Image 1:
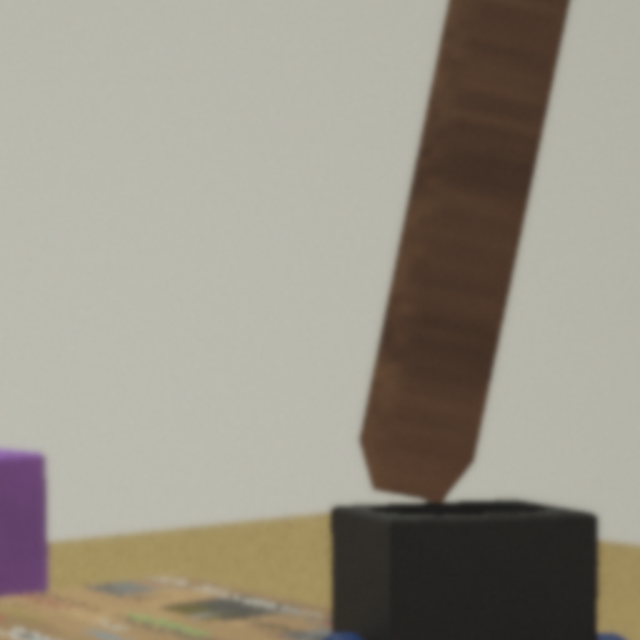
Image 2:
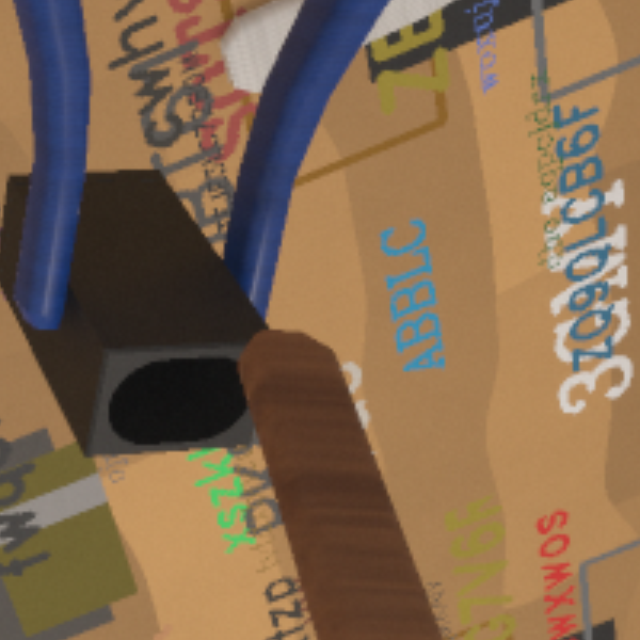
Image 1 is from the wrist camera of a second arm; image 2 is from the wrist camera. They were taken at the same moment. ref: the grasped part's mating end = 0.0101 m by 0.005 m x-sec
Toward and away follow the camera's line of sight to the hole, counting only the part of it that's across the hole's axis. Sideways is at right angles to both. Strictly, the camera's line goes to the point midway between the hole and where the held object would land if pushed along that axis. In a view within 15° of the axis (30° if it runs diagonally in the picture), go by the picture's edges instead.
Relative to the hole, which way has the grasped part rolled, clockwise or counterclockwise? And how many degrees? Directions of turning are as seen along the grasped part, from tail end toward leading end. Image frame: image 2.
Counterclockwise, 1 degree
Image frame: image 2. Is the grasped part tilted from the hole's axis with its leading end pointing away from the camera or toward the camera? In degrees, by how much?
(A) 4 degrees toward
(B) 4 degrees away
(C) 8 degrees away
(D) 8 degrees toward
C
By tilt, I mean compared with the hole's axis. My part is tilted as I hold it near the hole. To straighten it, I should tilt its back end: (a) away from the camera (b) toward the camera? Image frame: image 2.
a
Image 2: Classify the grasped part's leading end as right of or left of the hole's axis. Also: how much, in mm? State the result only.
Right, 11.8 mm
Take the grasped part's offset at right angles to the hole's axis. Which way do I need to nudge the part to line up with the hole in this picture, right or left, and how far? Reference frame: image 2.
Left, 11.8 mm
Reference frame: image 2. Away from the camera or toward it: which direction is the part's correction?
Away from the camera.
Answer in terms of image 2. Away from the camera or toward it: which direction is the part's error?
Toward the camera.
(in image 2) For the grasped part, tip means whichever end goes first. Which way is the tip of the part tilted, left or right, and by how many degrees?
Right, 9 degrees
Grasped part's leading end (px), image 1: [407, 496]
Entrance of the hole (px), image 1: [458, 508]
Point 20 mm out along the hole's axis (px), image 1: [458, 291]
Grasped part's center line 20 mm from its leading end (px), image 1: [454, 266]
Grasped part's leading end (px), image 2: [280, 342]
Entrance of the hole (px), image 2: [180, 401]
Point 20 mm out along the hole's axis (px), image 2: [249, 518]
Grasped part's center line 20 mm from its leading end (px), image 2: [318, 456]
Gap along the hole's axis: 2.1 mm
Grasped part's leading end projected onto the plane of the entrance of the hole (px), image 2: [272, 331]
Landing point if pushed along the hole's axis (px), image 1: [407, 520]
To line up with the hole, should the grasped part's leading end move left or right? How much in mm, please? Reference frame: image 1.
Right, 4.3 mm
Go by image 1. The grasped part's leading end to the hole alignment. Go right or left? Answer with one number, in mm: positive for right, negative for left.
+4.3
